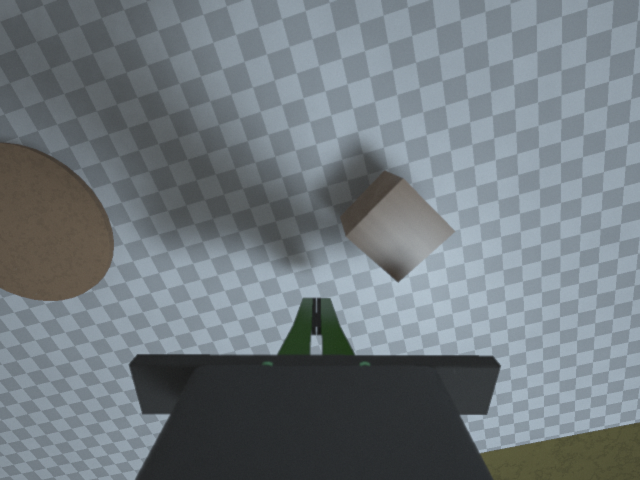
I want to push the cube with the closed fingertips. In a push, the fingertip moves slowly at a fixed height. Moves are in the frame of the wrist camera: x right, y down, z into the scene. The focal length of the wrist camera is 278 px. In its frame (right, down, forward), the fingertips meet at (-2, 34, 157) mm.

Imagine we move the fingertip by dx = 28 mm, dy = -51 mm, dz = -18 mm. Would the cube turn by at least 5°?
Yes

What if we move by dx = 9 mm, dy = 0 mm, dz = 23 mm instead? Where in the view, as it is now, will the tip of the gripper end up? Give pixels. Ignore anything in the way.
(330, 292)
